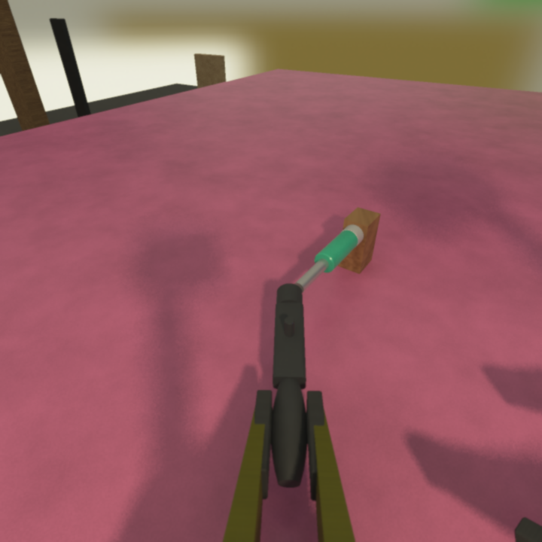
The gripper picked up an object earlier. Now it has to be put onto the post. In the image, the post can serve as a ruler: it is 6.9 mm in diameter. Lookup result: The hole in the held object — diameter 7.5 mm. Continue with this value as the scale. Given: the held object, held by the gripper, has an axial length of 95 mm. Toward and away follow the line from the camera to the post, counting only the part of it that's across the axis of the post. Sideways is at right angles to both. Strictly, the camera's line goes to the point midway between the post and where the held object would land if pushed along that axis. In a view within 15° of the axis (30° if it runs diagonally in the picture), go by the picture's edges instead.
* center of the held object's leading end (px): [289, 292]
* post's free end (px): [298, 288]
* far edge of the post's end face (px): [295, 291]
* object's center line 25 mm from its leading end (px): [289, 327]
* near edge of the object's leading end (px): [295, 284]
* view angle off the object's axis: 45°
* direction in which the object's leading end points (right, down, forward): [0.04, -0.67, 0.74]
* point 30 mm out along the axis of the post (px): [266, 318]
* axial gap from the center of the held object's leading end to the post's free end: 5.9 mm
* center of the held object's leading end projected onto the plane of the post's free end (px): [295, 286]
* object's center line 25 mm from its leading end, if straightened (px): [262, 318]
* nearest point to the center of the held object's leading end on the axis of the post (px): [292, 293]
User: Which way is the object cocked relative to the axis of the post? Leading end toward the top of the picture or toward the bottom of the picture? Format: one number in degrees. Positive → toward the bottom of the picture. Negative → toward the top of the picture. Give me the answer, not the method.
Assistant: -31
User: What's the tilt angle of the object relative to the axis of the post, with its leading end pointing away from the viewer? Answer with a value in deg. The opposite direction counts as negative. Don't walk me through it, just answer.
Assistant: +14
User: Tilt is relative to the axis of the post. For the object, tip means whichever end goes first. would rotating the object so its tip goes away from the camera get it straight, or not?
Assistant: no
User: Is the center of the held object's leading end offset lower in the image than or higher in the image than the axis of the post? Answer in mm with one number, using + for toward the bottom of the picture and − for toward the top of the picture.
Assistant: -1.8
